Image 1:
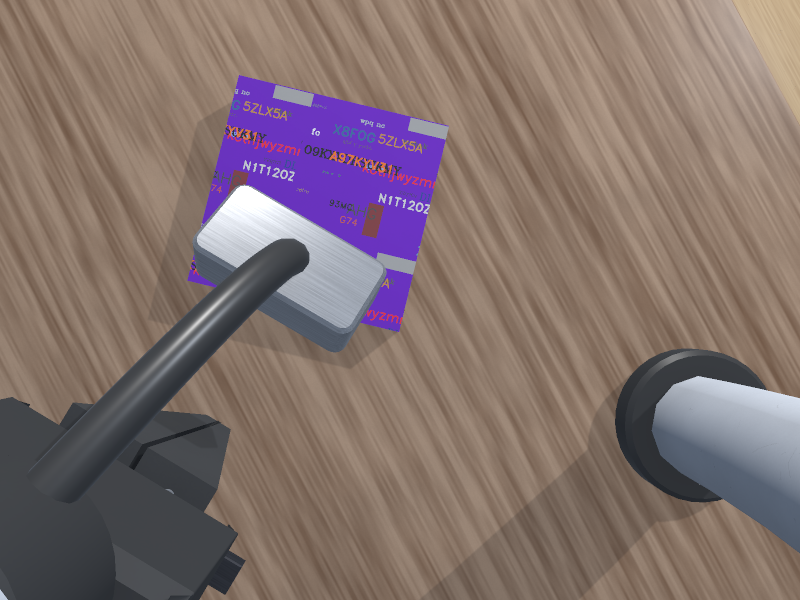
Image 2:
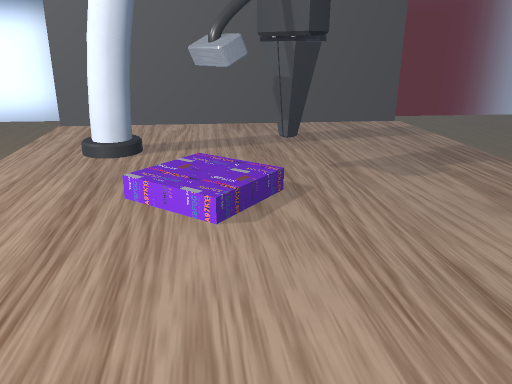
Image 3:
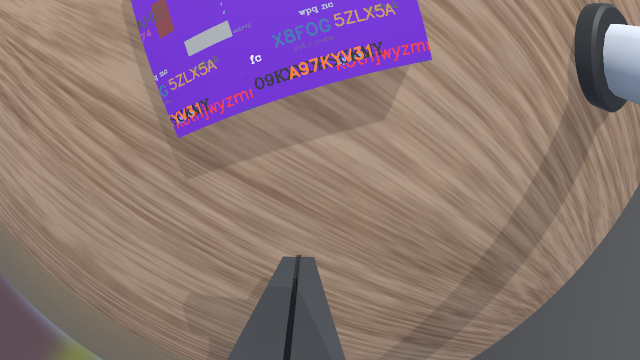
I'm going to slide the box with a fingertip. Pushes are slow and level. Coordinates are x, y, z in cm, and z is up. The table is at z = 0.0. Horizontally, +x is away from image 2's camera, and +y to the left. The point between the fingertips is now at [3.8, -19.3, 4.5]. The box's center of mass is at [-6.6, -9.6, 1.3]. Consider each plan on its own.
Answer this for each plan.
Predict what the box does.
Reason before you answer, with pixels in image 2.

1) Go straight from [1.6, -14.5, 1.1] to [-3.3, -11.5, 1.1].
Center of mass: [206, 182]
Path: [251, 165] to [226, 176]
Looking along the push, its line passes 0.1 cm right of the center of mass.
That leaves almost no lever to turn it.
Answer: It slides along with almost no turn.

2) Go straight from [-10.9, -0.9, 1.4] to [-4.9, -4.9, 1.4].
Center of mass: [206, 182]
Path: [116, 193] to [167, 177]
Looking along the push, its line passes 4.9 cm left of the center of mass.
Pushing on the left turns it clockwise.
Answer: It slides, and turns clockwise by about 30° (seen from above).

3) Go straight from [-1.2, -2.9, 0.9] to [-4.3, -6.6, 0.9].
Center of mass: [206, 182]
Path: [157, 172] to [183, 180]
The line of the push goes through the center of mass.
That leaves almost no lever to turn it.
Answer: It slides along with almost no turn.

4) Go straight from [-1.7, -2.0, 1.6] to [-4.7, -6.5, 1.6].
Center of mass: [206, 182]
Path: [148, 167] to [181, 175]
Looking along the push, its line passes 0.1 cm right of the center of mass.
That leaves almost no lever to turn it.
Answer: It slides along with almost no turn.
